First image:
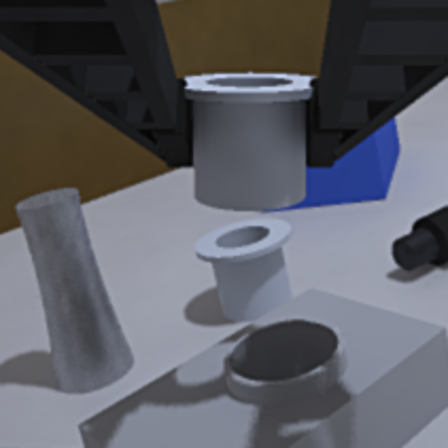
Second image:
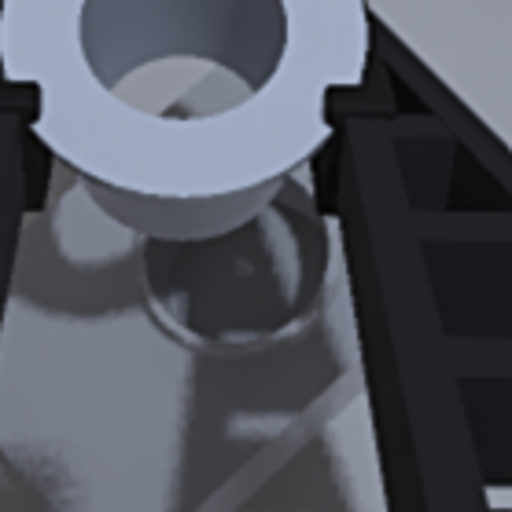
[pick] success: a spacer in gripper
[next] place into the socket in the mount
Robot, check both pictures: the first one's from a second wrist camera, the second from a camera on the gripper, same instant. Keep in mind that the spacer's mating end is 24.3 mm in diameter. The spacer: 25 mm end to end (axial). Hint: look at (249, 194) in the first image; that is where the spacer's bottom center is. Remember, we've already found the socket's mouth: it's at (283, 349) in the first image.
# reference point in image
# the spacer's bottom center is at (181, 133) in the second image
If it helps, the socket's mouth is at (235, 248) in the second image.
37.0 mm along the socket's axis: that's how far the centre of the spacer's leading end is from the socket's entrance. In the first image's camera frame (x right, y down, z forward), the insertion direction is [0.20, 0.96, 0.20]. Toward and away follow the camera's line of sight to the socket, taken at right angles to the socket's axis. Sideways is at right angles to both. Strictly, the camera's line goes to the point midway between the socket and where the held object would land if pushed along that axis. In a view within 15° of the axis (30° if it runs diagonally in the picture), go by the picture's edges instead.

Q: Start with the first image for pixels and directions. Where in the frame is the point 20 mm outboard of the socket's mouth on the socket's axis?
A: (265, 268)

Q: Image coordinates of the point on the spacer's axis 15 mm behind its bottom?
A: (249, 127)

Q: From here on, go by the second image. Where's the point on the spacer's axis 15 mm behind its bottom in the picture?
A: (182, 73)

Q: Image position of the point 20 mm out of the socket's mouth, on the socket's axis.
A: (209, 200)

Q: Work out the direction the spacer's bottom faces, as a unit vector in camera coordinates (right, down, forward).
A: [0.00, 0.46, 0.89]

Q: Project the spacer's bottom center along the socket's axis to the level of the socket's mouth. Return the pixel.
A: (235, 235)

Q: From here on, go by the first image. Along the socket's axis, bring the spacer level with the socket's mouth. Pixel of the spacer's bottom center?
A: (283, 345)
